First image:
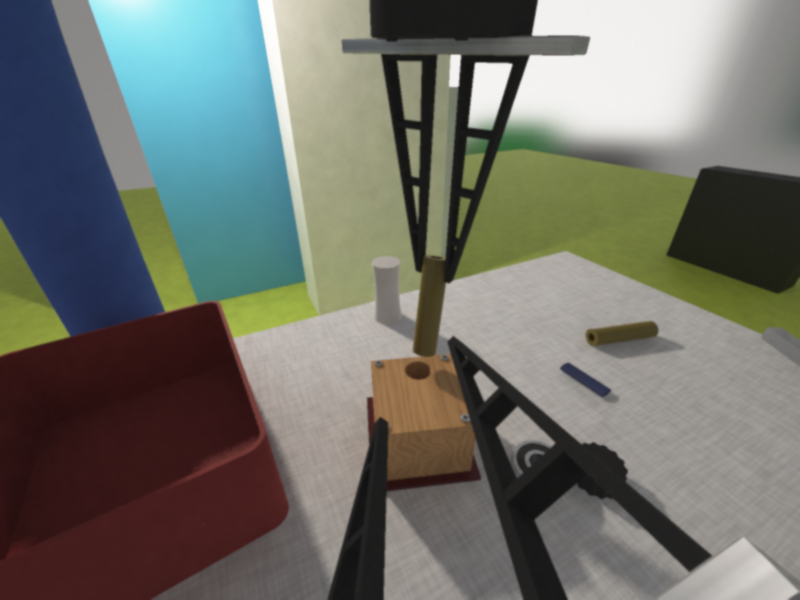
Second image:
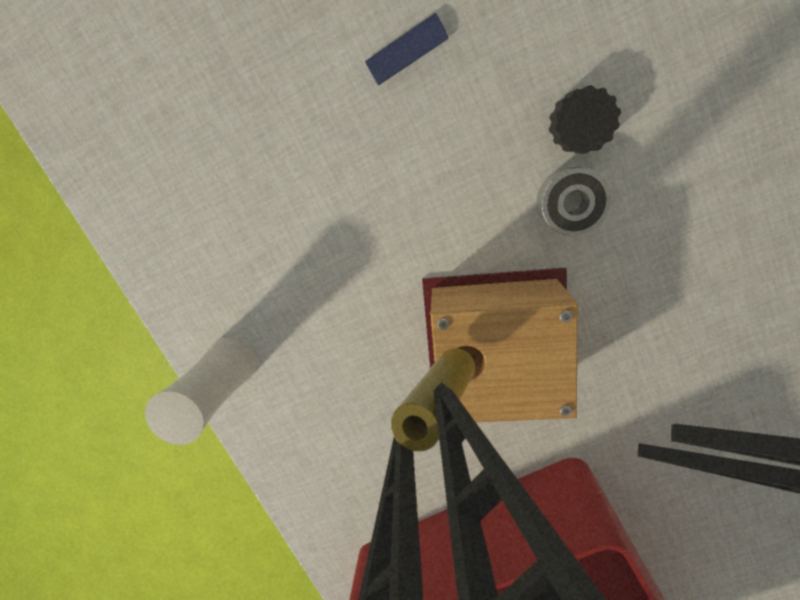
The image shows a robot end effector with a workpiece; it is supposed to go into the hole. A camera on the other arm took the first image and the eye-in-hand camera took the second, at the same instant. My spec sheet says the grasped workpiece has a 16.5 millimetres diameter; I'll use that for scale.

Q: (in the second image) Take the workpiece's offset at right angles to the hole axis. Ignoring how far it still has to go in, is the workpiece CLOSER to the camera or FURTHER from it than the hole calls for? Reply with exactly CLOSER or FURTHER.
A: CLOSER

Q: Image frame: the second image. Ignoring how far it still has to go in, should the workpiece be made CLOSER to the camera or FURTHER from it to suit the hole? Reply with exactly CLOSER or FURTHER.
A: FURTHER

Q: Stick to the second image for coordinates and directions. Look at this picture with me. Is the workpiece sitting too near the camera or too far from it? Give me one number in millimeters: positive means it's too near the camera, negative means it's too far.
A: +4.8 mm

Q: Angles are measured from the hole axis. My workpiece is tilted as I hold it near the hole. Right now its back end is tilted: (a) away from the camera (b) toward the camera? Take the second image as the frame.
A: b

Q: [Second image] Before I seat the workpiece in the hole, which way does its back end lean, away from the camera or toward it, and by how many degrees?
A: Toward the camera, by 9 degrees.

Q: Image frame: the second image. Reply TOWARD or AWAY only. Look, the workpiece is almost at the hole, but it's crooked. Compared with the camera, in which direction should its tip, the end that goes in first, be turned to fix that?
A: TOWARD

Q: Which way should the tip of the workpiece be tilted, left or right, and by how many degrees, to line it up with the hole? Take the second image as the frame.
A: Left, 13 degrees

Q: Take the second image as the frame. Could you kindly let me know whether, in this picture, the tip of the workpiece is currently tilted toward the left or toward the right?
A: The tip is tilted toward the right.

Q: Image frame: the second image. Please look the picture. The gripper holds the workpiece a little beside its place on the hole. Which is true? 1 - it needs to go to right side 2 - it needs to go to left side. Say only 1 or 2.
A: 1

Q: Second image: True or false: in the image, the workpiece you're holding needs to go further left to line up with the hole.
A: False
